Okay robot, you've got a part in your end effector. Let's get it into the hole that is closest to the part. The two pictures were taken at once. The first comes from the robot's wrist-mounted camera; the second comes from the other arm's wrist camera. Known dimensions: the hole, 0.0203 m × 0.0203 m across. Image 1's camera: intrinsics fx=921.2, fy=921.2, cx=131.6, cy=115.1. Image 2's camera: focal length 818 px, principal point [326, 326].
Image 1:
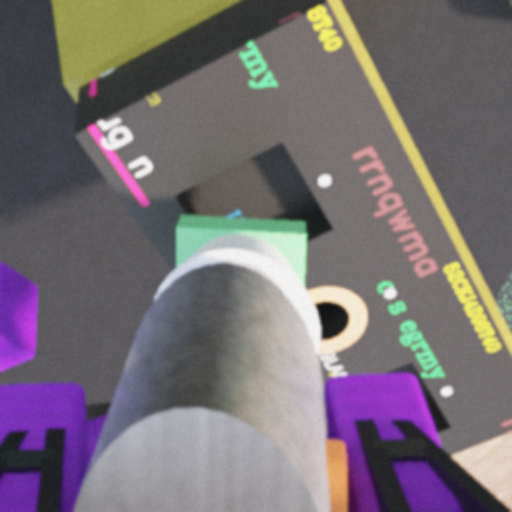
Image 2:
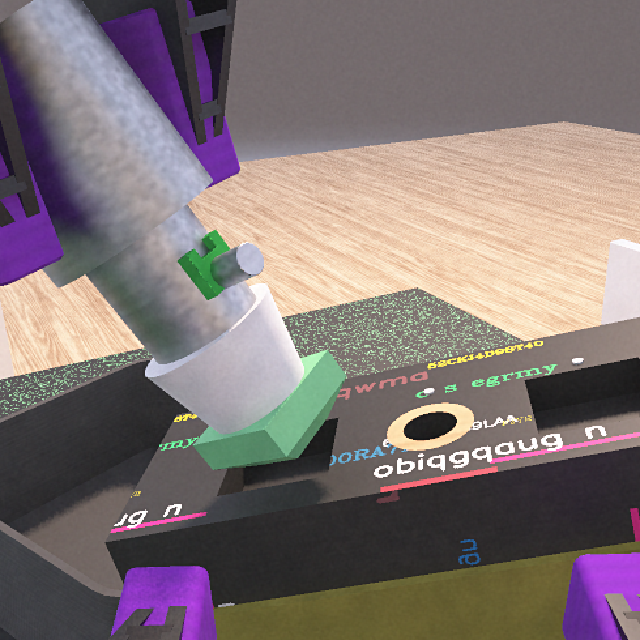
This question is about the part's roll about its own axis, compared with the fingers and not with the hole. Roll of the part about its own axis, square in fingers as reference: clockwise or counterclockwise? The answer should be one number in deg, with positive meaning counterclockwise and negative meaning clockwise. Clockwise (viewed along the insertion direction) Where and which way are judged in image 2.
-1

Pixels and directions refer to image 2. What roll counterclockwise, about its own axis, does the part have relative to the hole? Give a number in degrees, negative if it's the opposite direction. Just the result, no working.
-29

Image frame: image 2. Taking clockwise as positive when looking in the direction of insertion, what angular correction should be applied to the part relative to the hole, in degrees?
-29°

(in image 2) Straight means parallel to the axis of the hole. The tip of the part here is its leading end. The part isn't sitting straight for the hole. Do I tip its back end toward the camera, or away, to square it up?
Toward

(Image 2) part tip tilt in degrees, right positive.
18

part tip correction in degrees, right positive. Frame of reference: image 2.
-18

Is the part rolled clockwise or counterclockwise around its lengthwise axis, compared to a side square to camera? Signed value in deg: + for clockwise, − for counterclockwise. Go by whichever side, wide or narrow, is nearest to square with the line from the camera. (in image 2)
-35

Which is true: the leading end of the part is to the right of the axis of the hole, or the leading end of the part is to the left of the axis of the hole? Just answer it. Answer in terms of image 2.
right

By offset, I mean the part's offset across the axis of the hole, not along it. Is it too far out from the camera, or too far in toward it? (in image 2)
Too far in toward the camera, 6.9 mm.

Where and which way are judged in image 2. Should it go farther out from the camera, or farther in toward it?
Farther out from the camera, 6.9 mm.

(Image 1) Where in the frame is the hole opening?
[254, 212]

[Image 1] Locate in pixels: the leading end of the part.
[242, 266]

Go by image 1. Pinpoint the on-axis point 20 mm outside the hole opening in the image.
[272, 288]

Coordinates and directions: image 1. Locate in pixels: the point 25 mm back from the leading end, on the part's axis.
[233, 334]

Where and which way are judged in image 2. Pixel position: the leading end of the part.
[293, 441]

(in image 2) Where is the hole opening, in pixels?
[280, 455]

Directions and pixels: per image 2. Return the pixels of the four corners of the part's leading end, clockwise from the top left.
[289, 425], [327, 416], [297, 458], [259, 465]

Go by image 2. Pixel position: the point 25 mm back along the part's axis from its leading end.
[206, 329]

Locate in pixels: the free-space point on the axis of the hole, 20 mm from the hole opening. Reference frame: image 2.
[246, 358]

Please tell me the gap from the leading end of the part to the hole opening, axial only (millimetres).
5.3

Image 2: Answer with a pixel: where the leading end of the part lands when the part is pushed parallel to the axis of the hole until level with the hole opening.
[302, 466]

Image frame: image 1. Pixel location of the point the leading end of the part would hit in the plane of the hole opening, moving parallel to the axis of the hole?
[238, 247]
